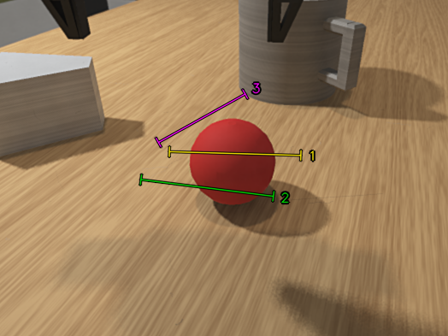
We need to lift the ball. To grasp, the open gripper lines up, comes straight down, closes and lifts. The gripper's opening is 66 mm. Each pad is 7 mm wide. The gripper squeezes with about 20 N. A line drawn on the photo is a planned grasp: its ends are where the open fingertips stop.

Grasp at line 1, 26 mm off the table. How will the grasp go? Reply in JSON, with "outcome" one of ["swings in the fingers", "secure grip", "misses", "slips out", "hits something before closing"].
{"outcome": "secure grip"}
